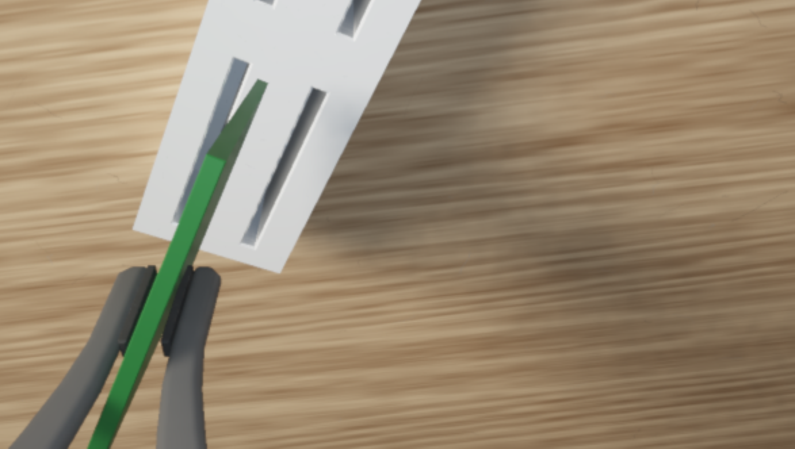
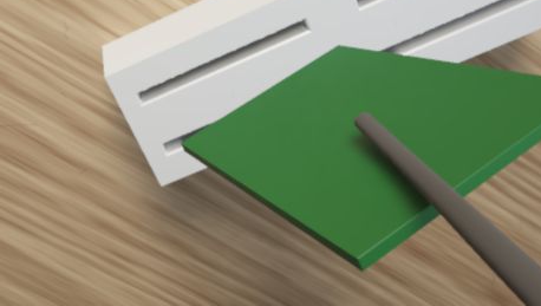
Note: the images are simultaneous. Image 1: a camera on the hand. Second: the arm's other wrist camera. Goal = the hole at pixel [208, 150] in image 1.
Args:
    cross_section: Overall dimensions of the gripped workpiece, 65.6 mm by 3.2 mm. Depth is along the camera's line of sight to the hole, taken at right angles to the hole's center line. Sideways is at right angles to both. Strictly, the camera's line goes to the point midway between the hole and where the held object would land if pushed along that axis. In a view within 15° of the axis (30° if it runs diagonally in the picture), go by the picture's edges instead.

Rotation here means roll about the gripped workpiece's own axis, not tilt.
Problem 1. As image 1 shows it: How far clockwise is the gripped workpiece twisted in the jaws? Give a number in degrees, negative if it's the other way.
23

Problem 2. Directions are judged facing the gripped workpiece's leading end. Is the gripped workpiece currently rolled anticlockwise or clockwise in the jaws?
Anticlockwise

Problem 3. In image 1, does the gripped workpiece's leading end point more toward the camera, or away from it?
Away

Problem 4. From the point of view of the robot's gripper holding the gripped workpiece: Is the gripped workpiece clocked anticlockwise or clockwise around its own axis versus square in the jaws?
Clockwise

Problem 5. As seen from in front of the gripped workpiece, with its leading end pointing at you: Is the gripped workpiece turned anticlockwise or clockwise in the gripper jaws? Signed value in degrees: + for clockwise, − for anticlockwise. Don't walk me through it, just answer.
-23
